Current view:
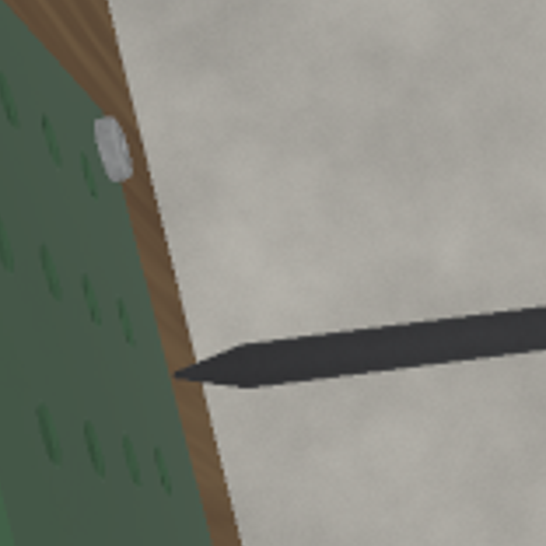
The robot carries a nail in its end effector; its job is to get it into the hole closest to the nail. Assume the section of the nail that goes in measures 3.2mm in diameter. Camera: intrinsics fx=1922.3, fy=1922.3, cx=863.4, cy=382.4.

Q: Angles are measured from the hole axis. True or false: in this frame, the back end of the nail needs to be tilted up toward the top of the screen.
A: True

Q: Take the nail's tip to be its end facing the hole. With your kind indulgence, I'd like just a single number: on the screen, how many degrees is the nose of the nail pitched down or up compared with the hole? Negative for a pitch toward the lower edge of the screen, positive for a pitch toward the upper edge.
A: +7°

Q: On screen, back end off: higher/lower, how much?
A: Lower, 7°

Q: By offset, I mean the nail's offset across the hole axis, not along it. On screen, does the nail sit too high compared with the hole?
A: Yes
